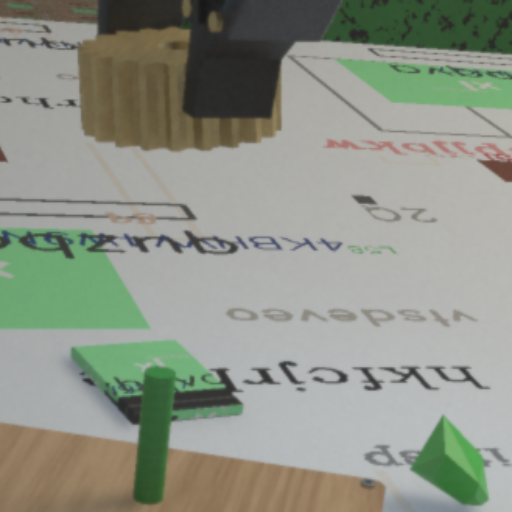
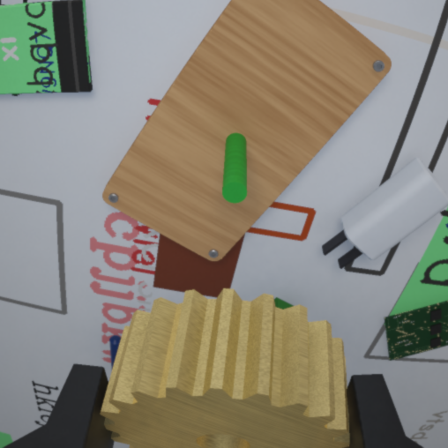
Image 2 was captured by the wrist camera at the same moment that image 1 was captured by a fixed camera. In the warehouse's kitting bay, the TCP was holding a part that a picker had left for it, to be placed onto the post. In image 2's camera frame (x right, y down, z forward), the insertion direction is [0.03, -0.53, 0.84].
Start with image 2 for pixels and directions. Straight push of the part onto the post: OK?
No. Swing the part's back end 3.9 degrees right and 6.1 degrees to the near side, pivoting on its leading end. Then push it straight on.
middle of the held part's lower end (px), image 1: x=182, y=127
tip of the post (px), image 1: x=160, y=372
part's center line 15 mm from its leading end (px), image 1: x=180, y=70
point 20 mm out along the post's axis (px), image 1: x=166, y=304
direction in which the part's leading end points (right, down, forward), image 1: [-0.02, 0.93, 0.36]
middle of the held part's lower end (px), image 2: x=232, y=358
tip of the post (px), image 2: x=234, y=192
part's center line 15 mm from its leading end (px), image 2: x=226, y=416
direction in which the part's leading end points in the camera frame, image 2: [0.10, -0.62, 0.78]
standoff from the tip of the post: 70.0 mm
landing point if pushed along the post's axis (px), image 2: x=236, y=194
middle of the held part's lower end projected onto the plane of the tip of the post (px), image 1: x=158, y=373
